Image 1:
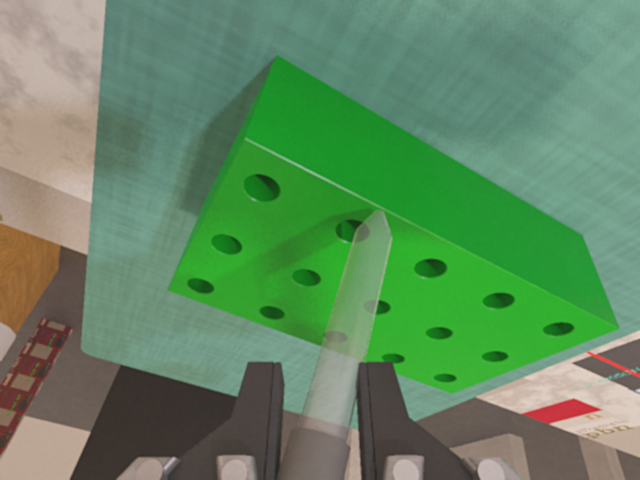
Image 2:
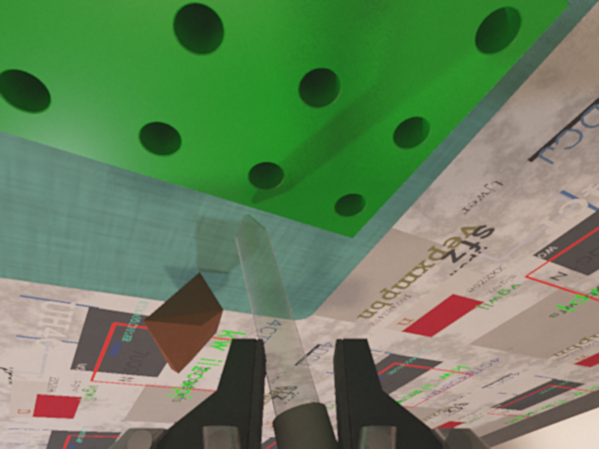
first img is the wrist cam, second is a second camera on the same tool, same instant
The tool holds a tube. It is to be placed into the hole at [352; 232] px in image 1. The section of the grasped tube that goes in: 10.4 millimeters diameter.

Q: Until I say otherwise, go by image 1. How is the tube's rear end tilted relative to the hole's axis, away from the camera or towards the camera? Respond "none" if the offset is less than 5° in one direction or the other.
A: none
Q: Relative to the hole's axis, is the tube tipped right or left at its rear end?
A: left
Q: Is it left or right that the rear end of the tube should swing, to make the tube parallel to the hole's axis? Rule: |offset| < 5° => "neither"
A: right
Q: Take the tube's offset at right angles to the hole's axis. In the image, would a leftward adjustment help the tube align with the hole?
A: Yes
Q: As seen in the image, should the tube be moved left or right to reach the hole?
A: Left
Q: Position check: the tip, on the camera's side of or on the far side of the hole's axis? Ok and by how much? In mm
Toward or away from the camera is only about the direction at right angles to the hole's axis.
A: camera's side, 13.2 mm
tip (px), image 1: (379, 213)
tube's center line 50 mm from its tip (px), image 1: (338, 368)
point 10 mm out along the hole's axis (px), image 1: (350, 255)
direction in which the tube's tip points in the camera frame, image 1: [0.27, -0.75, 0.61]
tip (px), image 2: (246, 216)
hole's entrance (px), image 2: (266, 176)
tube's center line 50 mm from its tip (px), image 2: (282, 352)
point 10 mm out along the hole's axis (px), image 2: (268, 198)
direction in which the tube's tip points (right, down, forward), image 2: [-0.27, -0.69, 0.67]
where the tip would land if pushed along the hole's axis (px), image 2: (246, 208)
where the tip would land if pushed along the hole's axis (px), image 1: (379, 204)
